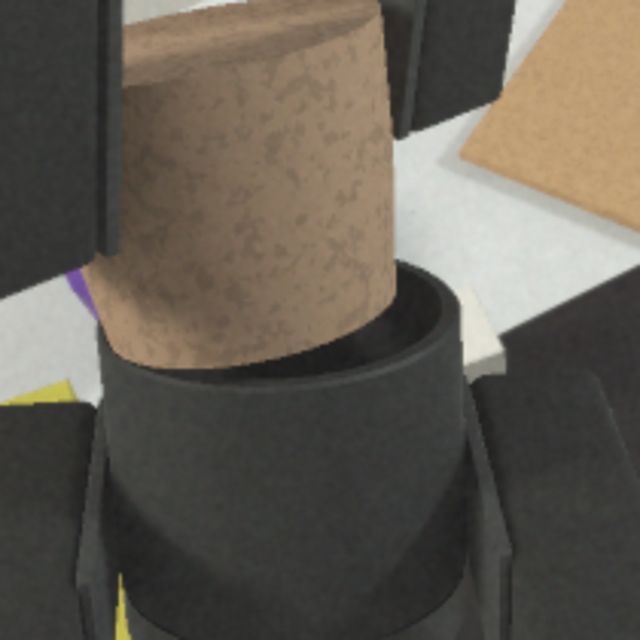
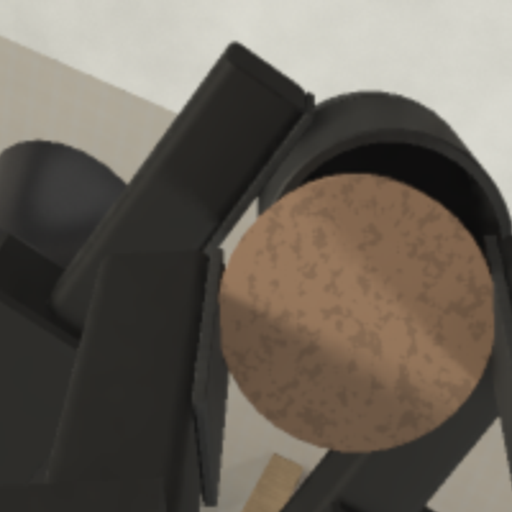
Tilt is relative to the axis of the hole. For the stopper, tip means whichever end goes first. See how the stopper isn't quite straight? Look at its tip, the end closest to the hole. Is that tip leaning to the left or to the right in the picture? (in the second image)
Right
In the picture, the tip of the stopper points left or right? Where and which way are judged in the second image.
right
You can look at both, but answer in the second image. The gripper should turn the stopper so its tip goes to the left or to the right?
So the tip goes to the left.
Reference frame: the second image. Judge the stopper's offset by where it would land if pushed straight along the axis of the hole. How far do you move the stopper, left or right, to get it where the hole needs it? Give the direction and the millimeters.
5.2 mm right
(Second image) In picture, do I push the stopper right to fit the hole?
Yes
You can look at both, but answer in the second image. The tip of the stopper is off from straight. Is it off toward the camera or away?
away
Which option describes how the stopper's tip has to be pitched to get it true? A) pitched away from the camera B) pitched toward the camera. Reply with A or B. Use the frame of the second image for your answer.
B
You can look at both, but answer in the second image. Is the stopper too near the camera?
No
